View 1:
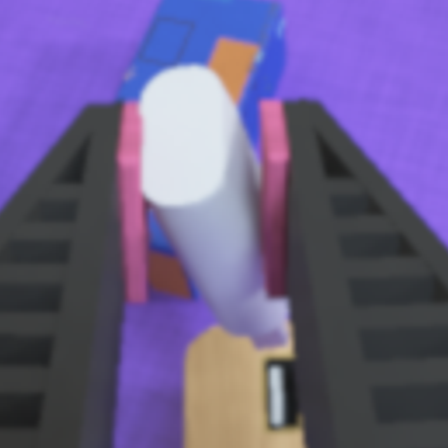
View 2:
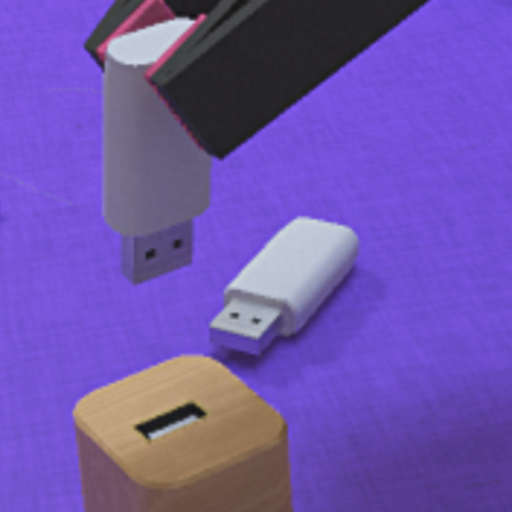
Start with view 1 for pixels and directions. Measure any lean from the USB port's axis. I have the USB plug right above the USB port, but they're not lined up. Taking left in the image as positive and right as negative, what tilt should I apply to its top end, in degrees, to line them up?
-9°
